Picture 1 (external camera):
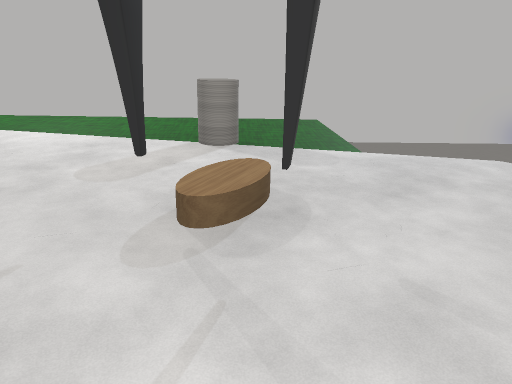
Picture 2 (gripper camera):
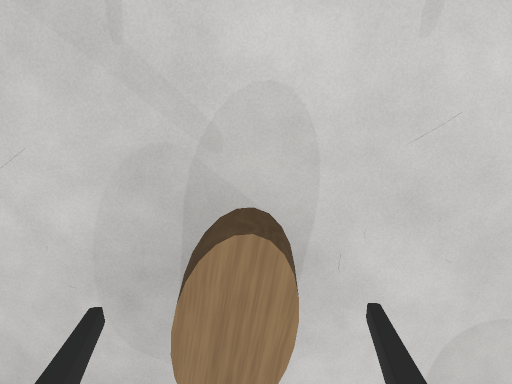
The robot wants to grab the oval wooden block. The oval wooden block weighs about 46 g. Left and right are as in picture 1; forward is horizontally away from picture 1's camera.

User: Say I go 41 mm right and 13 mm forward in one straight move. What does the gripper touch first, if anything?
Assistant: Nothing
